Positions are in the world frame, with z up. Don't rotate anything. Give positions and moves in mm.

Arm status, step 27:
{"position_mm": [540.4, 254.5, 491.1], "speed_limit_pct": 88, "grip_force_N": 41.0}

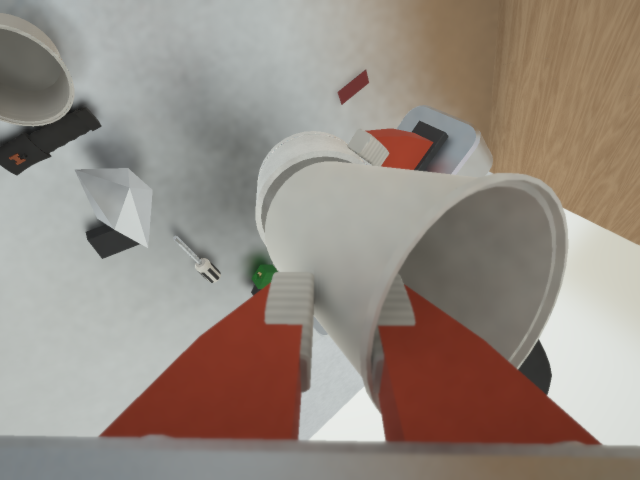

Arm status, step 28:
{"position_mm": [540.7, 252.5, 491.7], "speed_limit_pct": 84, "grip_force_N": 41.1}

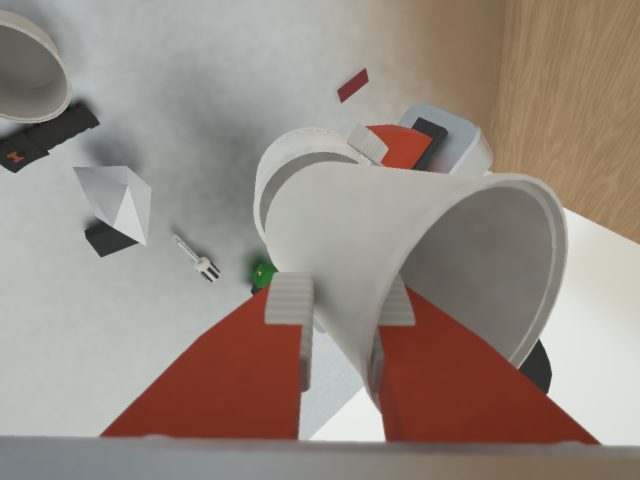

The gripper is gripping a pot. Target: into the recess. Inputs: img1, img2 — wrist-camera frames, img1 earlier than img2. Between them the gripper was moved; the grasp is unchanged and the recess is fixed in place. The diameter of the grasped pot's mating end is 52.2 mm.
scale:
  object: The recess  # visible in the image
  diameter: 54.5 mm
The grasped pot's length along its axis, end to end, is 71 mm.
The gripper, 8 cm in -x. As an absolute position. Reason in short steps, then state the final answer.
Now at [540.7, 252.5, 491.7]
Move by [-80.0, 0.0, 0.0]
x: 540.7 - 80.0 = 460.7
y: 252.5 + 0.0 = 252.5
z: 491.7 + 0.0 = 491.7
Final answer: [460.7, 252.5, 491.7]
